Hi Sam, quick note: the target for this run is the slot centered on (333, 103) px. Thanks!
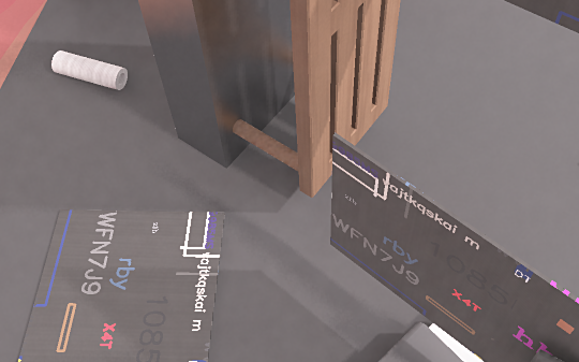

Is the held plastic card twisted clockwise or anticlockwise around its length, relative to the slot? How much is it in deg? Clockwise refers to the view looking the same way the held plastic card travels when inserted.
0.1° clockwise
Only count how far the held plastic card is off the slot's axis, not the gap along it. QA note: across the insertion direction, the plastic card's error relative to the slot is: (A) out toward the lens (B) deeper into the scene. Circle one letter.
A
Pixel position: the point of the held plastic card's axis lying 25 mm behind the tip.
(411, 252)
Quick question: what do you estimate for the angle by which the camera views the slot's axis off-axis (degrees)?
70.1
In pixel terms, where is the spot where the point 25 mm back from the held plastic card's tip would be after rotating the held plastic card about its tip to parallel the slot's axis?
(416, 246)
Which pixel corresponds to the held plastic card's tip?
(332, 194)
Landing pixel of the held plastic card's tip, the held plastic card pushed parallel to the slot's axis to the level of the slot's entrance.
(281, 164)
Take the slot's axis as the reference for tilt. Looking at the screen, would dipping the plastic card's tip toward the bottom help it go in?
Yes
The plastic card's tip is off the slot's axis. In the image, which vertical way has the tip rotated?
Up
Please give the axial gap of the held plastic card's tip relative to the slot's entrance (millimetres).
16
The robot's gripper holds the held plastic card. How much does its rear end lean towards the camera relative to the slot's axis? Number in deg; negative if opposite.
2.4
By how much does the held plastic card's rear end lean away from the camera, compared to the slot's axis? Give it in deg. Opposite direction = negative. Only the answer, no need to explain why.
-2.4
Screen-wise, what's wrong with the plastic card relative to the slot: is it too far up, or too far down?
It's too far down on the screen.
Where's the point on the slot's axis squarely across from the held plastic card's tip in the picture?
(382, 129)
